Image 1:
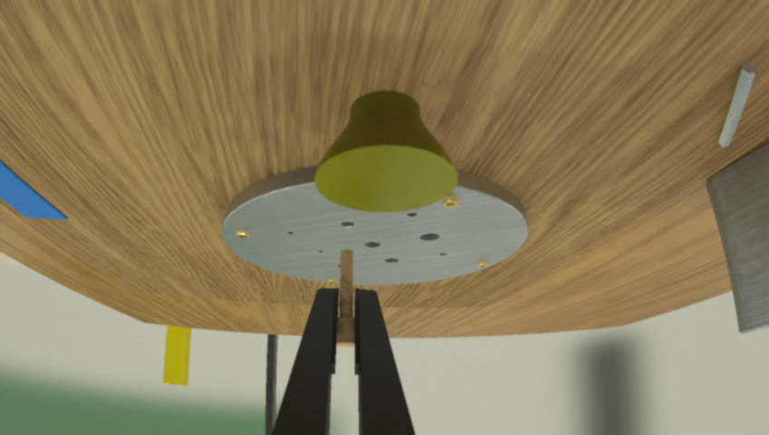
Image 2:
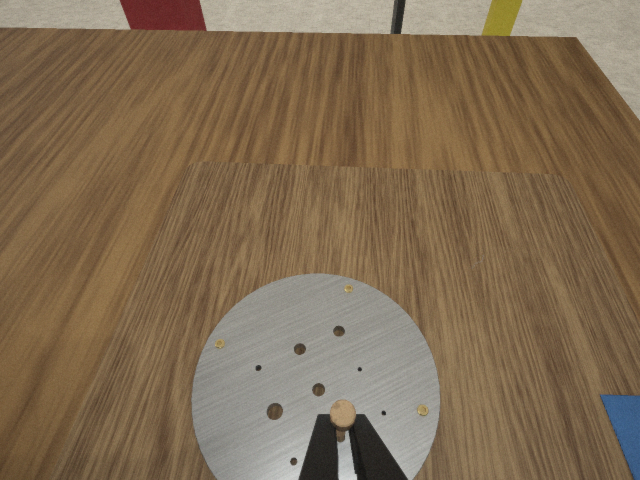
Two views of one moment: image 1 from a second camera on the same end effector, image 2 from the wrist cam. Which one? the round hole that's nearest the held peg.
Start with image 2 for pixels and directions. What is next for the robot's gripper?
It's lined up and straight, so guide it straight in.
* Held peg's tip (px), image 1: (347, 250)
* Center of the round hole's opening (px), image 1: (347, 224)
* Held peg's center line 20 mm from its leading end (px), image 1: (346, 312)
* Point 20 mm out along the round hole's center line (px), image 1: (346, 283)
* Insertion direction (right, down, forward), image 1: [-0.01, -0.92, 0.39]
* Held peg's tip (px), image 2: (340, 431)
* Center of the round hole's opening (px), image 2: (340, 436)
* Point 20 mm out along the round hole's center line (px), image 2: (341, 425)
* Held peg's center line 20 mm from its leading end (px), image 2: (342, 419)
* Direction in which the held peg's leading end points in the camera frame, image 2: [0.02, 0.62, 0.78]
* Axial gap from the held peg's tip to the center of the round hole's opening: 9.2 mm
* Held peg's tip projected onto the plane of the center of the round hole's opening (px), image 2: (340, 436)
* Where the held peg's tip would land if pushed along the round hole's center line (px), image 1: (347, 224)
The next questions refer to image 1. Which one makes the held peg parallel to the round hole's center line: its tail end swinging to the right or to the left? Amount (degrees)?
0 degrees
